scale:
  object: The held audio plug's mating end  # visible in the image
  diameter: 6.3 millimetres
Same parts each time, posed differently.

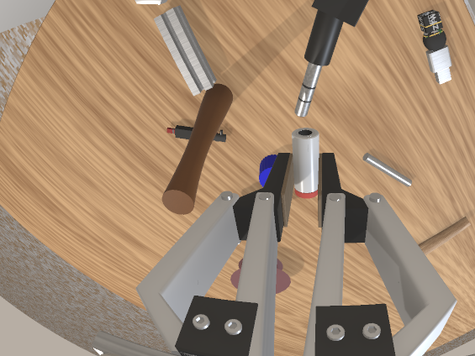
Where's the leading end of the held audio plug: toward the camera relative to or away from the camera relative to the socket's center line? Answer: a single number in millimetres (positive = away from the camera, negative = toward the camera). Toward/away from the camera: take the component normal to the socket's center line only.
3
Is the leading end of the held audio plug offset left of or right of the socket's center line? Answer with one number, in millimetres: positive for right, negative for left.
-2

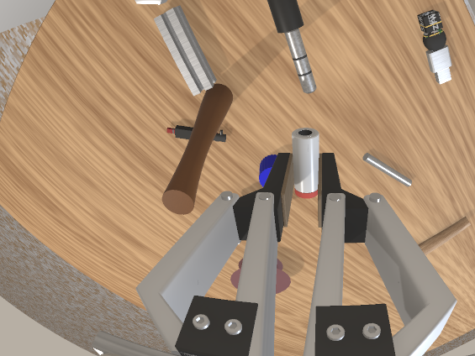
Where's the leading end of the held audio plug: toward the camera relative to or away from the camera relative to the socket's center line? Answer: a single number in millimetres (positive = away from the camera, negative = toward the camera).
-3
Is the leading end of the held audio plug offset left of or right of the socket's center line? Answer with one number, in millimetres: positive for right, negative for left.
3

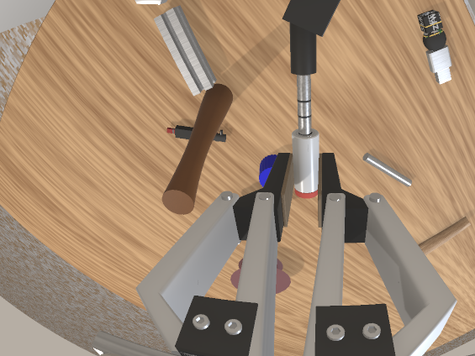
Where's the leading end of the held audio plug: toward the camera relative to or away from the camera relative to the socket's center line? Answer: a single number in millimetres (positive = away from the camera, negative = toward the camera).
-1
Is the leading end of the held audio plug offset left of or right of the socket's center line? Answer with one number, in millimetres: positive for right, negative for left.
0

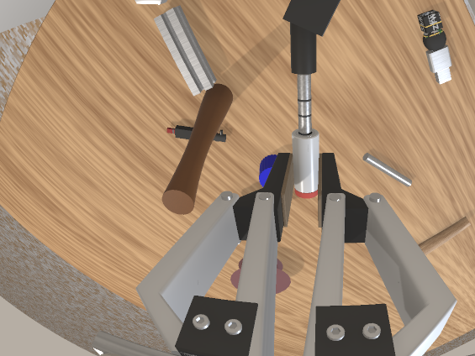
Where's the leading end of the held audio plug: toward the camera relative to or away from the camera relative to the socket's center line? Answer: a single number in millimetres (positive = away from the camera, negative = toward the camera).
0
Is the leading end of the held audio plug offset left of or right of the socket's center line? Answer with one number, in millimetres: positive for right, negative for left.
0

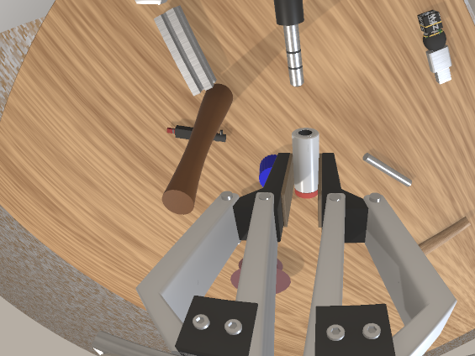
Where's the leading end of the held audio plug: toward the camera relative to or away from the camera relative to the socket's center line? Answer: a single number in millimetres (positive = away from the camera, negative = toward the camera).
0
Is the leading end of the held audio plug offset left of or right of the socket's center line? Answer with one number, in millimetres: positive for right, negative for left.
-3

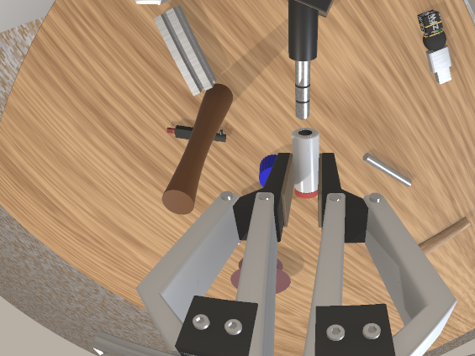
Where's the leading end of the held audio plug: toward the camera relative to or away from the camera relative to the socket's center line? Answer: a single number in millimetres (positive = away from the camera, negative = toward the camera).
-5
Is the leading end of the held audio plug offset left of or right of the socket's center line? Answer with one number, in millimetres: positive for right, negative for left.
-1

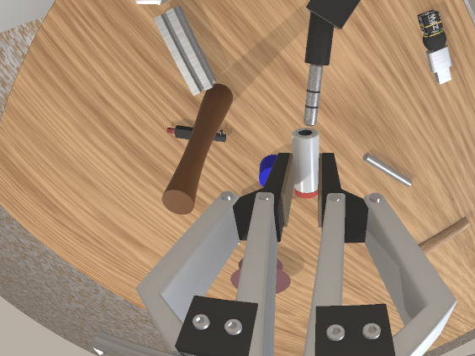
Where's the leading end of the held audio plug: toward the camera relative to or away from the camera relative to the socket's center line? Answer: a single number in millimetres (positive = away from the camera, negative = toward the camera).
2
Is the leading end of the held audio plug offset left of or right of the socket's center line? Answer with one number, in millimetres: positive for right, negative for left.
2
